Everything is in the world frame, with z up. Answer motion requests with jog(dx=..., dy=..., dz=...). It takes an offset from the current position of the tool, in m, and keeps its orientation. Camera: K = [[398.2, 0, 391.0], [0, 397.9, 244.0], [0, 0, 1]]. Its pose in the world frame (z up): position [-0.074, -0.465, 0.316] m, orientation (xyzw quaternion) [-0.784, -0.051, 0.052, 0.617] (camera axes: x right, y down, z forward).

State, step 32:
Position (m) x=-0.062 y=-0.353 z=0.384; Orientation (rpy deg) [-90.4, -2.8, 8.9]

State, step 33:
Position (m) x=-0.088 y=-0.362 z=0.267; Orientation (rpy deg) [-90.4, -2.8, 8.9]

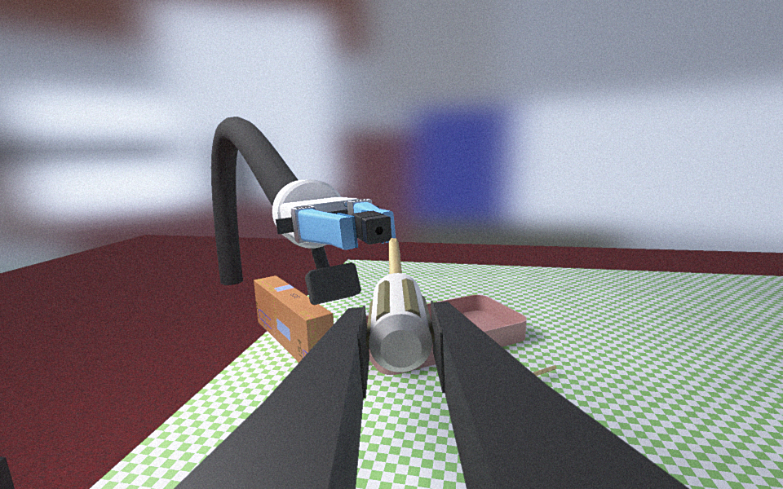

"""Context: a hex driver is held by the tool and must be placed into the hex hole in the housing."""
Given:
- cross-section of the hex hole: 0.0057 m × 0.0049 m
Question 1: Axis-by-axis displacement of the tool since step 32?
x=-0.026 y=-0.009 z=-0.117

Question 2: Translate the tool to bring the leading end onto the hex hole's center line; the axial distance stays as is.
jog(dx=0.001, dy=0.000, dz=0.002)

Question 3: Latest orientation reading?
[-90.4, -2.8, 8.9]
